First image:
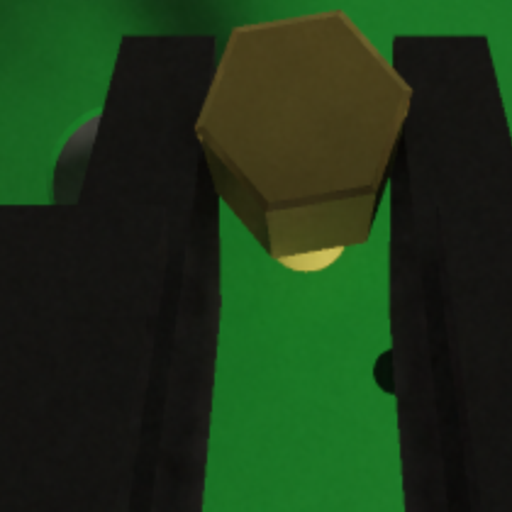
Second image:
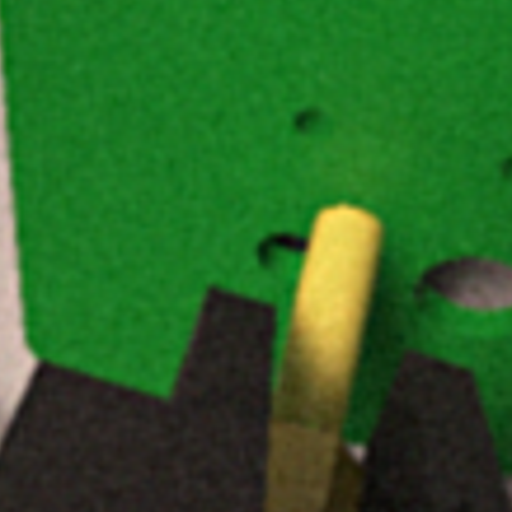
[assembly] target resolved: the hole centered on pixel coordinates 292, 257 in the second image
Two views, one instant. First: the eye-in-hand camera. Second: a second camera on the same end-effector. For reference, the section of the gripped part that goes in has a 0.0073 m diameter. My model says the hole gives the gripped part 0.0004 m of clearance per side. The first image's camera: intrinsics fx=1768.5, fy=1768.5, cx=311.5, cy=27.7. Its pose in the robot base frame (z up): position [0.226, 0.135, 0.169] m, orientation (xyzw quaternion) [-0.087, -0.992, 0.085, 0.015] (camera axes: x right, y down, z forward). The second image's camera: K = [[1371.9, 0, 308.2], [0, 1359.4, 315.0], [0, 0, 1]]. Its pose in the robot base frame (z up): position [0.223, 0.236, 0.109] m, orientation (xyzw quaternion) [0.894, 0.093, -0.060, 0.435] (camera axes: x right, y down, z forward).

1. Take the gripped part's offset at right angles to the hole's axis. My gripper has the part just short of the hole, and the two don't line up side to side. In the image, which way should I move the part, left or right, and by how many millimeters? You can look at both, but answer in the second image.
Left, 5.3 mm

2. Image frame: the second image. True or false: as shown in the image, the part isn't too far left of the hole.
True

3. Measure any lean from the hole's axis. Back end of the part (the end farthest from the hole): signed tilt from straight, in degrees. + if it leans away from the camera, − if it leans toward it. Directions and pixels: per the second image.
6°

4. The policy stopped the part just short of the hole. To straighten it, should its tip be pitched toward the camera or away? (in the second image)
Its tip should be pitched away from the camera.

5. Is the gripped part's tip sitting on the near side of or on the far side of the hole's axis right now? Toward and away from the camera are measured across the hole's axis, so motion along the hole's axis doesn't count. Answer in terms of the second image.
near side

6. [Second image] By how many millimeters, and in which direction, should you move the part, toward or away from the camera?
7.5 mm away from the camera
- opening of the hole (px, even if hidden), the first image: (353, 138)
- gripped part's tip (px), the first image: (306, 229)
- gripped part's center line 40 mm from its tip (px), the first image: (304, 135)
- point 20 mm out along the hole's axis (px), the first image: (363, 111)
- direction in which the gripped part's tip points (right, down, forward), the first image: [0.00, 0.27, 0.96]
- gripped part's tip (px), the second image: (349, 229)
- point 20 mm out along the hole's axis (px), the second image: (253, 401)
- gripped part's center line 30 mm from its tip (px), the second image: (291, 476)
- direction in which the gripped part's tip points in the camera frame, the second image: [0.20, -0.82, 0.53]
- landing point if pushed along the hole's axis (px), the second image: (350, 226)
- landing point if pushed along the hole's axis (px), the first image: (306, 230)
